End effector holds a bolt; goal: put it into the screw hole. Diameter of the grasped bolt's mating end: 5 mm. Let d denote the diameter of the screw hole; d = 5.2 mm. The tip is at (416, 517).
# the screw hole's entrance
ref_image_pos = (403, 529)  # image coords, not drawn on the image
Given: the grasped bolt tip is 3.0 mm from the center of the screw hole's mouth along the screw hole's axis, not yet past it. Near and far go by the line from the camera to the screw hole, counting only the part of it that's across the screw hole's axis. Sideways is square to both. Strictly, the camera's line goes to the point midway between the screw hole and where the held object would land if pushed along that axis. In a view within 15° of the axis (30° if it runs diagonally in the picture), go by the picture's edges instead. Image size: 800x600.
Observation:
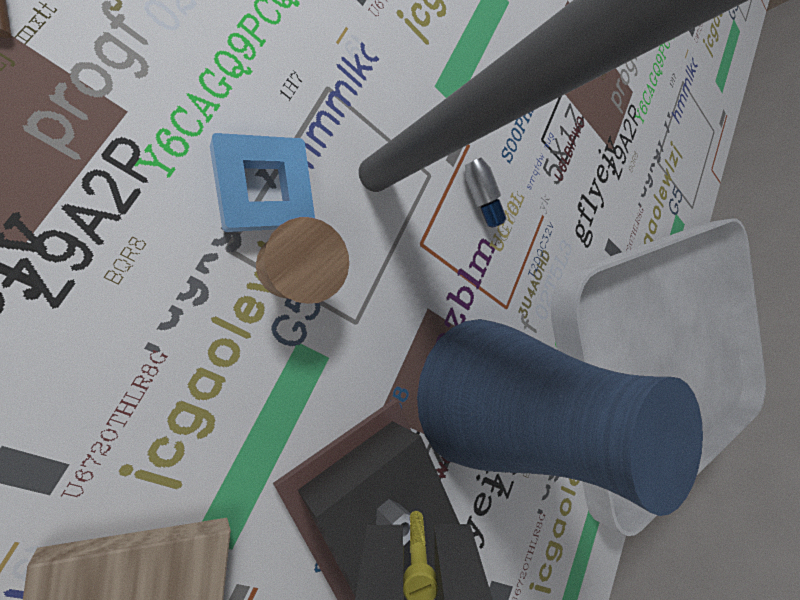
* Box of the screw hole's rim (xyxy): [397, 522, 409, 536]
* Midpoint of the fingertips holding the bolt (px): (419, 562)
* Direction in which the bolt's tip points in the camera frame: [0.01, 0.00, 1.00]
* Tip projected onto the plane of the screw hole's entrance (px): (411, 513)
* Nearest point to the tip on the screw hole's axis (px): (408, 533)
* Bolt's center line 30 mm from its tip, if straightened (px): (469, 563)
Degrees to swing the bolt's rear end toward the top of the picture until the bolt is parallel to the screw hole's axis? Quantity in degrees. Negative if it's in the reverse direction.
22
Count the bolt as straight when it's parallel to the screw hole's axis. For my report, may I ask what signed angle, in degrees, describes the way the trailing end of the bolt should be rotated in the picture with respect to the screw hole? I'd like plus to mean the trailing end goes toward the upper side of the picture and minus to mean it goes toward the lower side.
+22°
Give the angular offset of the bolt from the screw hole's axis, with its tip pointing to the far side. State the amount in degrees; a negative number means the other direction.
22
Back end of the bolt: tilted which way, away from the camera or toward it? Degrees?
Toward the camera, 22°
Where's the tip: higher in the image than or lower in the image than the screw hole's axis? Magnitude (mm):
Higher, 5.9 mm
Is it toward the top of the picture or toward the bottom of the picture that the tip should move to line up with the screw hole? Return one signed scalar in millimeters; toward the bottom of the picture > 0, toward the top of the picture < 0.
5.9
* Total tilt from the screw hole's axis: 30°
